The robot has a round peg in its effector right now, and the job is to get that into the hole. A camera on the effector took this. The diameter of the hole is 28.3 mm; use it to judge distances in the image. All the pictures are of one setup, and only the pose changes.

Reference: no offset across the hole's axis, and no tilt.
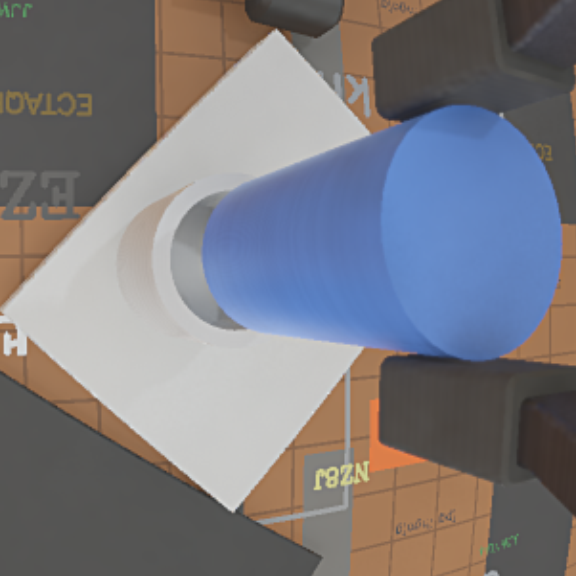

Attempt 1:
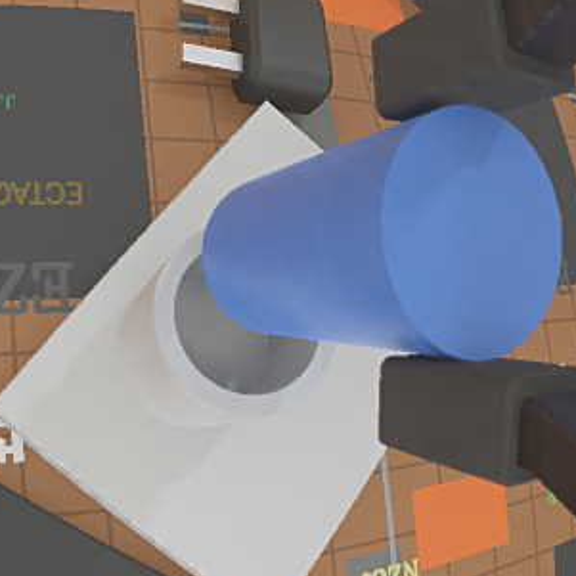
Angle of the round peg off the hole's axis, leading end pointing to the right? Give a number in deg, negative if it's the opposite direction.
-2
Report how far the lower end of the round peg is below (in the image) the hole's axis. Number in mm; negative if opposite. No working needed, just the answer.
-10
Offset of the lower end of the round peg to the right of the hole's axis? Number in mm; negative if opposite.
3
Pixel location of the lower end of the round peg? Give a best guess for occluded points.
[276, 255]
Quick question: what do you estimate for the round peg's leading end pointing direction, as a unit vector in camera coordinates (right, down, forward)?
[-0.31, 0.00, 0.95]
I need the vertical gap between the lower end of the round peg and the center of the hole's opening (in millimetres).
6

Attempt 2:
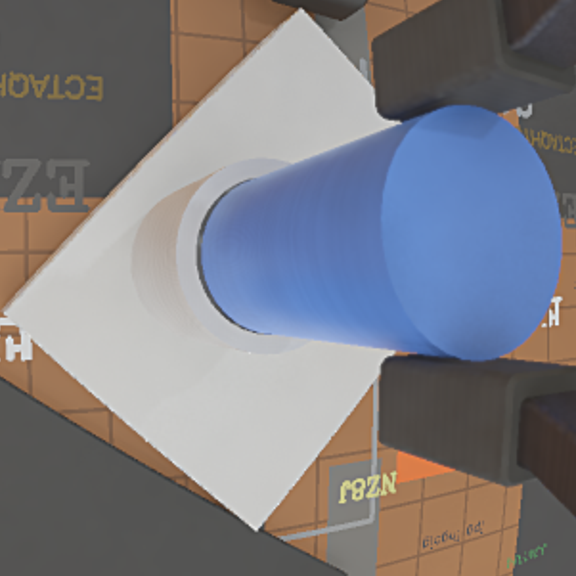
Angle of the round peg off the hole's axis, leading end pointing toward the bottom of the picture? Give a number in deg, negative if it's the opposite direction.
0
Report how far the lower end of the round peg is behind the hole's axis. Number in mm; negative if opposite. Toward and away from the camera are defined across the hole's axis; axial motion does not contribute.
0
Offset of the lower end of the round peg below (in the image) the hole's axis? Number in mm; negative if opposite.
0
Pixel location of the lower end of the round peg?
[275, 255]
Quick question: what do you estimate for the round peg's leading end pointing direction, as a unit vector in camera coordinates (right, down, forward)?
[-0.31, 0.00, 0.95]
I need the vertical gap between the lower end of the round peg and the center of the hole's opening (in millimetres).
2

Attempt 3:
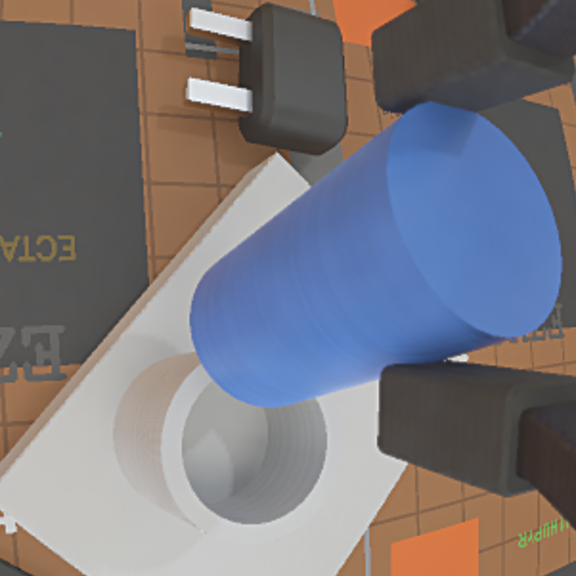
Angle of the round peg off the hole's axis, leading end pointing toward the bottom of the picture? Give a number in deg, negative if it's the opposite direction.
9
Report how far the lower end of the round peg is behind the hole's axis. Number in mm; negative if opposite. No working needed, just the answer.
0
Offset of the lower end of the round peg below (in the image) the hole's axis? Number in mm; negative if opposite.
-20
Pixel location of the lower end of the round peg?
[264, 327]
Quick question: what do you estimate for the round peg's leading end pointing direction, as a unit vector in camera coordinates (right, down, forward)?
[-0.37, 0.28, 0.89]
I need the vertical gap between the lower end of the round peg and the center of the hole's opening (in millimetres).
3
